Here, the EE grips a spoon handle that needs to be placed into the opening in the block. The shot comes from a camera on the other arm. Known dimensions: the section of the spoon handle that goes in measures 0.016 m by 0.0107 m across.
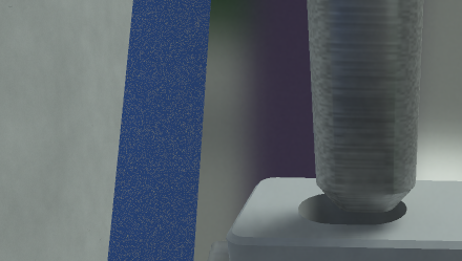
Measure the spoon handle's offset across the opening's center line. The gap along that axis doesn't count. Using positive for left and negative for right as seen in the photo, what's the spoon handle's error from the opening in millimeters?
-2.2 mm
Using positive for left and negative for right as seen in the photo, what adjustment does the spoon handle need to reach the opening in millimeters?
+2.2 mm
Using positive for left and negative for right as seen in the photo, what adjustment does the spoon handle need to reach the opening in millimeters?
+2.2 mm
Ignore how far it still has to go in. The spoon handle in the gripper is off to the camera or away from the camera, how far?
To the camera, 3.3 mm.
